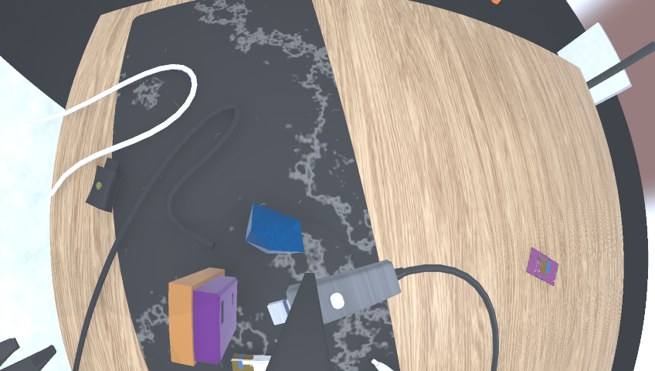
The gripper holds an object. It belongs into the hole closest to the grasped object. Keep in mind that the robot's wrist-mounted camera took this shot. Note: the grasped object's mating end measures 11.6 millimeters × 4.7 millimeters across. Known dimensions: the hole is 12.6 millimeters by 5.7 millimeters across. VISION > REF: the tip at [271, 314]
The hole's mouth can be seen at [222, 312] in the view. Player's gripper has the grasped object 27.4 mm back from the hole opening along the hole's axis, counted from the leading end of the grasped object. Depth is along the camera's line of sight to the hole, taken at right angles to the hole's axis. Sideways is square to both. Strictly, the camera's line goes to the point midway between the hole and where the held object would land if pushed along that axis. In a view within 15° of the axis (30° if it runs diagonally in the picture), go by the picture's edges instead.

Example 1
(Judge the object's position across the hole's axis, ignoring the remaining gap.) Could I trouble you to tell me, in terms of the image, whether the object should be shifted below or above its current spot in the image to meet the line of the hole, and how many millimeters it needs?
Below, 2 mm

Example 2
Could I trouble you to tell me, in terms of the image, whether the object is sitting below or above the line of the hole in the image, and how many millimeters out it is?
Above, 2 mm

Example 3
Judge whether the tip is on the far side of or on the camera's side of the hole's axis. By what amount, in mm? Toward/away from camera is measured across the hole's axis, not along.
Can't tell exactly from this view: somewhere between 7 mm to the camera's side and 6 mm to the far side. A closer look or another angle would help.

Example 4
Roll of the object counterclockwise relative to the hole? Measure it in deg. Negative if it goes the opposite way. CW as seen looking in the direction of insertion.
2

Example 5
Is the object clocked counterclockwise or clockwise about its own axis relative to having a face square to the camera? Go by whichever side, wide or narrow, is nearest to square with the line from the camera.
Counterclockwise

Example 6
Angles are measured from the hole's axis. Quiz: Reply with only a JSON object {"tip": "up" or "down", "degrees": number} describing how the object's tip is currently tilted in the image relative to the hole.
{"tip": "down", "degrees": 17}

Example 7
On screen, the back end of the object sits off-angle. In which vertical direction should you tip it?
Down

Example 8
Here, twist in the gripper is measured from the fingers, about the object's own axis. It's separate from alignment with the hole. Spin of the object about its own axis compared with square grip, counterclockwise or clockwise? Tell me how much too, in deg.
30 deg clockwise

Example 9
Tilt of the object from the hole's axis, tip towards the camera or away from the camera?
Away

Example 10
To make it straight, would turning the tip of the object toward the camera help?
Yes
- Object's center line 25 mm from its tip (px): [315, 302]
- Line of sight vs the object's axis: 74 deg
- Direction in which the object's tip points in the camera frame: [-0.95, 0.30, -0.07]
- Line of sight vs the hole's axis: 79 deg
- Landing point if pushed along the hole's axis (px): [221, 309]
